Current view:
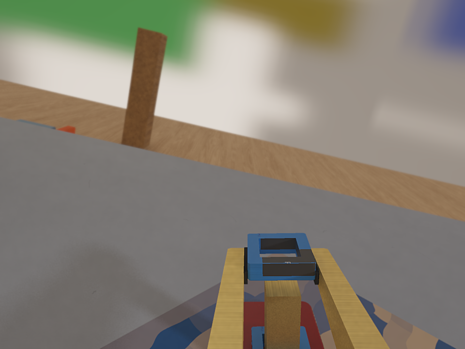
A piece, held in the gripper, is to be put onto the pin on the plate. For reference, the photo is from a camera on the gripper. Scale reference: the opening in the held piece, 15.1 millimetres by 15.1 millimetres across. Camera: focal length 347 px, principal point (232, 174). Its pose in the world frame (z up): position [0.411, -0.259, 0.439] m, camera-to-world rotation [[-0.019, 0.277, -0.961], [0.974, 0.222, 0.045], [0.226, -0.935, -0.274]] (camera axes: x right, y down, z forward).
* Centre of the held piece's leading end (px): (278, 263)
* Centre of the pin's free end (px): (281, 286)
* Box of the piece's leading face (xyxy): [247, 248, 315, 281]
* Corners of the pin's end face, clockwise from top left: (264, 277), (295, 276), (301, 296), (266, 296)
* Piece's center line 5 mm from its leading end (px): (278, 251)
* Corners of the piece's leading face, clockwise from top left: (247, 248), (304, 248), (315, 280), (247, 281)
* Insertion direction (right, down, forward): [0.03, 0.96, 0.28]
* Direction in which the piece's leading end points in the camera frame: [0.03, 0.96, 0.28]
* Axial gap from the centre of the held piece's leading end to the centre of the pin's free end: 10.0 mm
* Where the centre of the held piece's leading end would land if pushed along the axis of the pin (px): (278, 285)

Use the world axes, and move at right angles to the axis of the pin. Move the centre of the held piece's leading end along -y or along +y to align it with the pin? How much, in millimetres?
+y, 1.3 mm

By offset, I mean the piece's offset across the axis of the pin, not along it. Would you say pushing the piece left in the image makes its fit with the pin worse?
Yes

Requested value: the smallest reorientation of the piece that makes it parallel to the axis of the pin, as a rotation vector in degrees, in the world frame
[0, 0, 0]

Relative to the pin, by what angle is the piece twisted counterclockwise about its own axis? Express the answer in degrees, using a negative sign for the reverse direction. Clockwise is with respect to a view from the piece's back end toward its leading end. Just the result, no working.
-1

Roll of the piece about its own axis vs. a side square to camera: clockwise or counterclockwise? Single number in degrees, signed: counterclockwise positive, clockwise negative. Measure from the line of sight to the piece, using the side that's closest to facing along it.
5

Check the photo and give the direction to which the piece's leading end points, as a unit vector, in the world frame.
[0.00, 0.26, -0.97]

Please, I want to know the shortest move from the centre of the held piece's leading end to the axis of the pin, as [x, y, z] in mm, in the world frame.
[0.6, 1.3, 0.3]
